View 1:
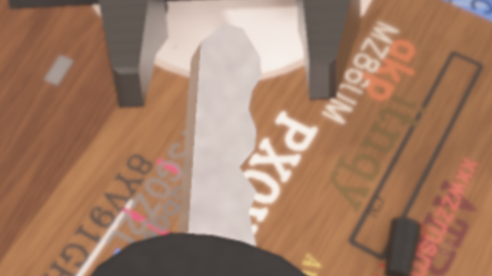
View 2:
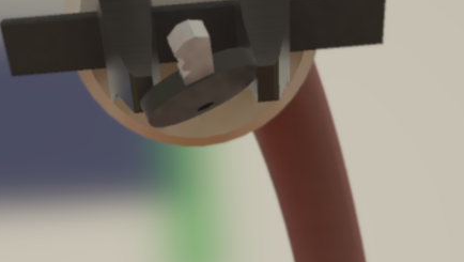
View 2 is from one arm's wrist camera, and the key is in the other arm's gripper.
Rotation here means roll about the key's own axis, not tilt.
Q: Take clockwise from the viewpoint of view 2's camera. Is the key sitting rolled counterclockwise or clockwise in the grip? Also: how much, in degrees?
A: 20 degrees counterclockwise
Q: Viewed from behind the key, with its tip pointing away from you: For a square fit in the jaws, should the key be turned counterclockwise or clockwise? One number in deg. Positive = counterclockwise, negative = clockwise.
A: 20
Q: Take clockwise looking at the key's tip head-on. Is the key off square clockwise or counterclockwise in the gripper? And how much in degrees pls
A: 20 degrees counterclockwise
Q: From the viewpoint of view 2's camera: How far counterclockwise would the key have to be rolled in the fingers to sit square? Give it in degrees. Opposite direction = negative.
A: -20
